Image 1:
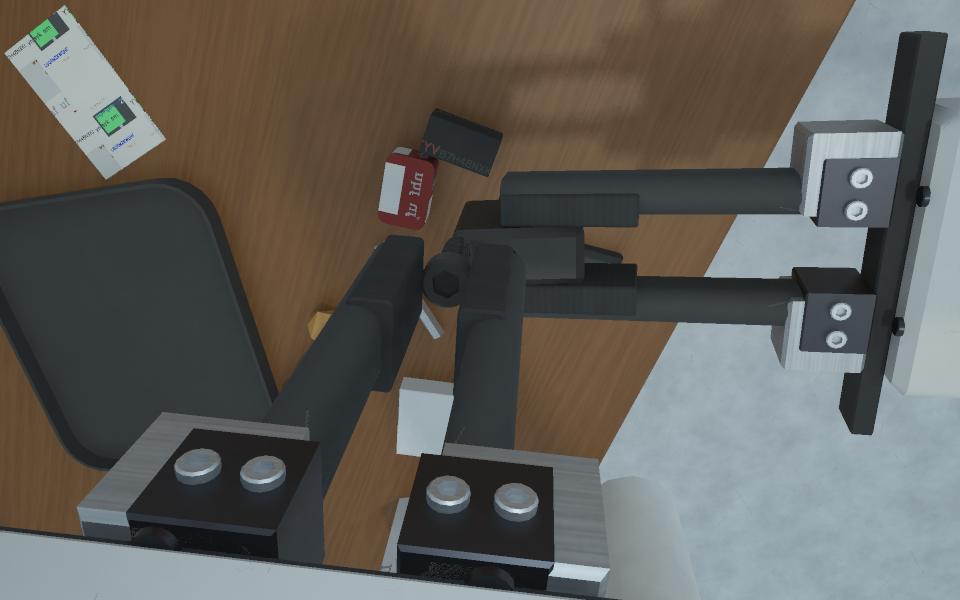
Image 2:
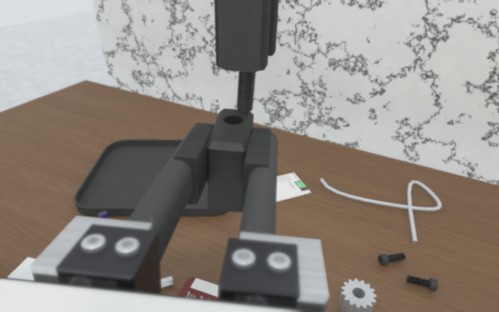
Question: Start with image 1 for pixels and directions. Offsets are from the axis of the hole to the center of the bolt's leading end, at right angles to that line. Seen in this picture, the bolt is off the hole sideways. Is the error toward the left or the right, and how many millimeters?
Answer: Toward the left, 12.6 mm
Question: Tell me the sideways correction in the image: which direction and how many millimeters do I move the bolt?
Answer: Right, 12.6 mm
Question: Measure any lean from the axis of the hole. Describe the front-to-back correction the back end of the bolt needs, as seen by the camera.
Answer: Leaning away from the camera
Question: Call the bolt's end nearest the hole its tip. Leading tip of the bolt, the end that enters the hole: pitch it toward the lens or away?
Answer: Toward the lens
